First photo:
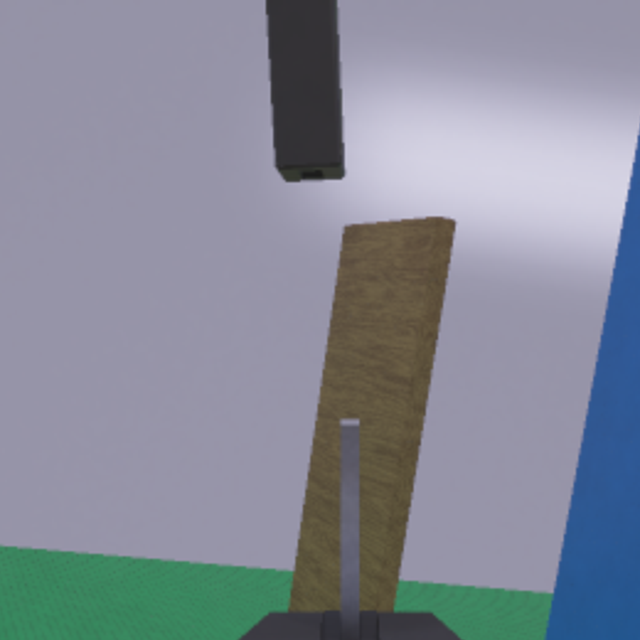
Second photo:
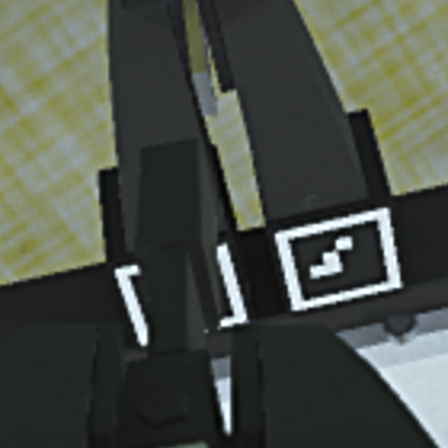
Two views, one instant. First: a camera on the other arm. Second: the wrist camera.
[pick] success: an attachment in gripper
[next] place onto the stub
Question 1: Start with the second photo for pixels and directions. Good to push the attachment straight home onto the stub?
No. Tilt the attachment's back end 3° right, pivoting on its leading end. Shift the attachment 3.7 mm right and 1.8 mm away from the camera. Then slide it straight on.
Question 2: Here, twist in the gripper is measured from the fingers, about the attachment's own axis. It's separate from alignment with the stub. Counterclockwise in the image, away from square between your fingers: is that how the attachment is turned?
Yes
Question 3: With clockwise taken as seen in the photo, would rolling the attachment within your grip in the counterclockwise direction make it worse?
Yes
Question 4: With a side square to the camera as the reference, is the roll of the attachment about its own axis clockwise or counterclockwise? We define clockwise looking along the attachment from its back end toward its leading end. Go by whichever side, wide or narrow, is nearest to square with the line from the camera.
counterclockwise
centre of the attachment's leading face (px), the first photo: (311, 174)
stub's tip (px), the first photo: (350, 422)
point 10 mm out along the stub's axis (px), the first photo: (350, 311)
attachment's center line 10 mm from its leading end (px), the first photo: (305, 57)
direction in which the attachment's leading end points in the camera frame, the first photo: [0.05, 0.98, 0.18]
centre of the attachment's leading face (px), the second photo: (178, 183)
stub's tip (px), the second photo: (204, 94)
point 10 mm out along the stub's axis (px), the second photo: (211, 137)
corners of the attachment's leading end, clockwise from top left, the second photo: (138, 146), (199, 135), (217, 220), (158, 230)
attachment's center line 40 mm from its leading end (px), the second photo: (176, 433)
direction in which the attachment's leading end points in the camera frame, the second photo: [-0.02, -0.54, 0.84]
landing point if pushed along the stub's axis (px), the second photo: (168, 83)
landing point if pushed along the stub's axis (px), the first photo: (313, 420)
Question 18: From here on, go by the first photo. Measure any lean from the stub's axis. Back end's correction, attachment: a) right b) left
a
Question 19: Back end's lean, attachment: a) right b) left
b
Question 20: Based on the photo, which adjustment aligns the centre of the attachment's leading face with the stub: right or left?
right
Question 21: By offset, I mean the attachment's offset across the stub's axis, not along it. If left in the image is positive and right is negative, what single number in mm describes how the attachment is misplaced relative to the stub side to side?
+3.5 mm
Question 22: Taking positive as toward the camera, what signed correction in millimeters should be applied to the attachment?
+2.2 mm
